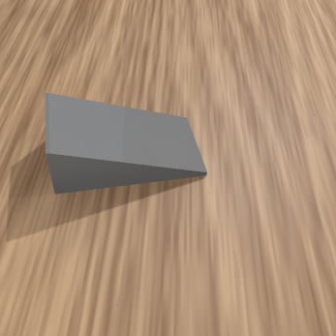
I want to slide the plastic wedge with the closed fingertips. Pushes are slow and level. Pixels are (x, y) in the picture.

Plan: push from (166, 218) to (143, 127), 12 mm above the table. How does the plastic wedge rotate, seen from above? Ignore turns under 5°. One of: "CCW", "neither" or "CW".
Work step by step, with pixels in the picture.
In the picture, it goes mostly up.
The center of mass is at (105, 143).
The push's line passes right of the center of mass.
Pushing up, right of the center of mass, turns it counterclockwise.
Answer: CCW
